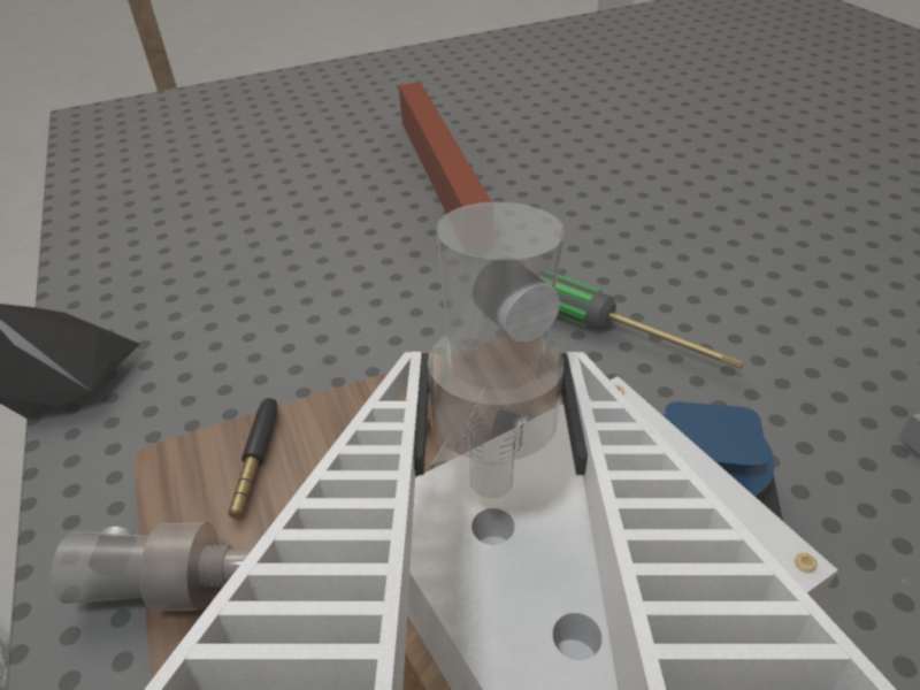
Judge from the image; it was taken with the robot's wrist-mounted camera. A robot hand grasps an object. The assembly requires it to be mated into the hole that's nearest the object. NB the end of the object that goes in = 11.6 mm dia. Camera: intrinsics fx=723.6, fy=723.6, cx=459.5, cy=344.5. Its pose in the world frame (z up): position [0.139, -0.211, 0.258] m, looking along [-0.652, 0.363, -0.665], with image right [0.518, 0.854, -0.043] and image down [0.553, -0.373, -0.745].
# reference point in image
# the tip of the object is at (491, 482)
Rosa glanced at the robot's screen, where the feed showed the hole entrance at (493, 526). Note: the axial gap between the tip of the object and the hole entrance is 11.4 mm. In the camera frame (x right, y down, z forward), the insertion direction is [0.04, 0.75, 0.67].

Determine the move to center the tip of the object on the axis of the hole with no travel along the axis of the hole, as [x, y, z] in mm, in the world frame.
[5.1, -2.9, 0.0]

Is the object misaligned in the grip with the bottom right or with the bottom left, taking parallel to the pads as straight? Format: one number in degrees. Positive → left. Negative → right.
0

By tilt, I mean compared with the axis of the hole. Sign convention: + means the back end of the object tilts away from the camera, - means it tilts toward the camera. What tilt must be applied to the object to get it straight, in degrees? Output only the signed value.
-6

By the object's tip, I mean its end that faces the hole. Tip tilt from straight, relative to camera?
6° toward the camera.

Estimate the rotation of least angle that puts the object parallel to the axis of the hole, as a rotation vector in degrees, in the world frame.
[5, 4, 0]

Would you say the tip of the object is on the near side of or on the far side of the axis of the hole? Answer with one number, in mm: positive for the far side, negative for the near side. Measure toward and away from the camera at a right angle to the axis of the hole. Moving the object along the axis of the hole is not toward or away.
5.9

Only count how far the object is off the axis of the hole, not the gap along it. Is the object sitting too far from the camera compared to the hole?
Yes

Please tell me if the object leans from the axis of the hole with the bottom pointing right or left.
Left

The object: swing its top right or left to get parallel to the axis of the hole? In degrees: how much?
Left, 2 degrees

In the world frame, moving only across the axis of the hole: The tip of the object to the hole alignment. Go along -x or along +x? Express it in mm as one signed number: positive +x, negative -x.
5.1

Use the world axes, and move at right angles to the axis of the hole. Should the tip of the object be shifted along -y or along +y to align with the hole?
-y
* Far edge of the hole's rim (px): (492, 508)
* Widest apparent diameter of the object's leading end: 41 px
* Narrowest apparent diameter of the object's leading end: 30 px
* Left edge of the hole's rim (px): (471, 526)
